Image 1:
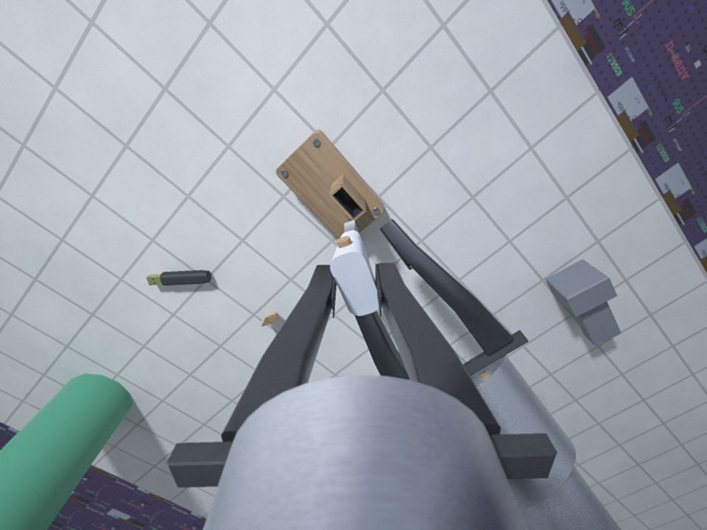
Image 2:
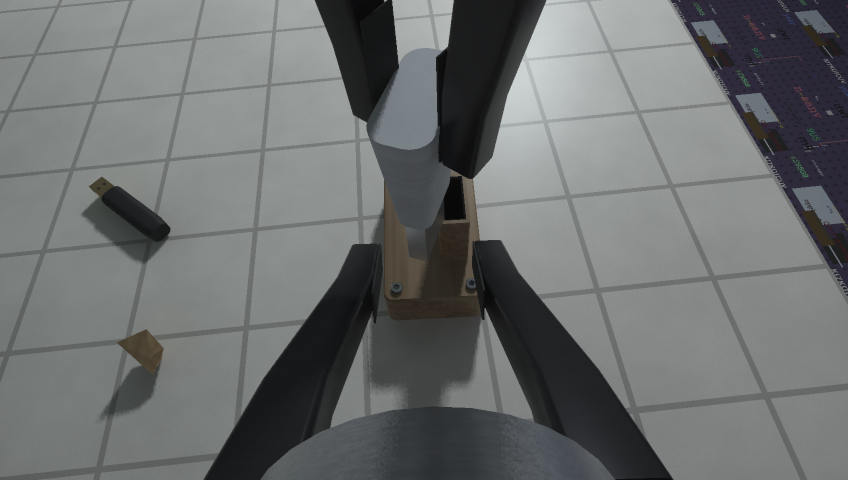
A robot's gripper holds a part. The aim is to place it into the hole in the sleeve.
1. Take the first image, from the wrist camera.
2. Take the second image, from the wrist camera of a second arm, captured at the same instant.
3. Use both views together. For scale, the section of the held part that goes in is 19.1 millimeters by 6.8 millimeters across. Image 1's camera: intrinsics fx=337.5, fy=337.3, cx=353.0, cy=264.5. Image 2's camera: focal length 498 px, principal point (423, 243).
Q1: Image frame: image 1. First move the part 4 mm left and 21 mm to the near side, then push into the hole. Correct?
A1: Not yet. Twist the part 22° counterclockwise, as seen from its tail end. Then make that move, and slide it straight in.

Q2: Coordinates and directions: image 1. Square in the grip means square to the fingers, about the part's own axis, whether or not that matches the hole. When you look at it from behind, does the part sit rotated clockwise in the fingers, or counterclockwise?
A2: counterclockwise

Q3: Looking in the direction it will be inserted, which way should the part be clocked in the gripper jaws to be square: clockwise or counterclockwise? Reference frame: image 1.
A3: Clockwise
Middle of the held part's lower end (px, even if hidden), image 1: (354, 233)
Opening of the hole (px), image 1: (348, 203)
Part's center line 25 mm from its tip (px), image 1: (354, 249)
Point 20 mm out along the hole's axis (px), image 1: (347, 212)
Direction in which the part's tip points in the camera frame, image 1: [-0.01, -0.45, 0.89]
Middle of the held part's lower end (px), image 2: (427, 239)
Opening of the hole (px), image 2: (453, 197)
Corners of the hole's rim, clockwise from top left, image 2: (442, 178), (460, 177), (464, 217), (445, 218)
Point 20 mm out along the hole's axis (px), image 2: (453, 163)
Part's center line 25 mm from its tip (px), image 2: (424, 198)
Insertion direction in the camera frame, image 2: [0.04, 0.52, 0.85]
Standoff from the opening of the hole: 0 mm
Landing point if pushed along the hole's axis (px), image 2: (427, 239)
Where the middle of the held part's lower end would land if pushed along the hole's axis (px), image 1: (354, 233)

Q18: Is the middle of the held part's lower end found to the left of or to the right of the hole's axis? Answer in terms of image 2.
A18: Left

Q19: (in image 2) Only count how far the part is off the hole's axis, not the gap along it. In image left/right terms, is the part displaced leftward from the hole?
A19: Yes
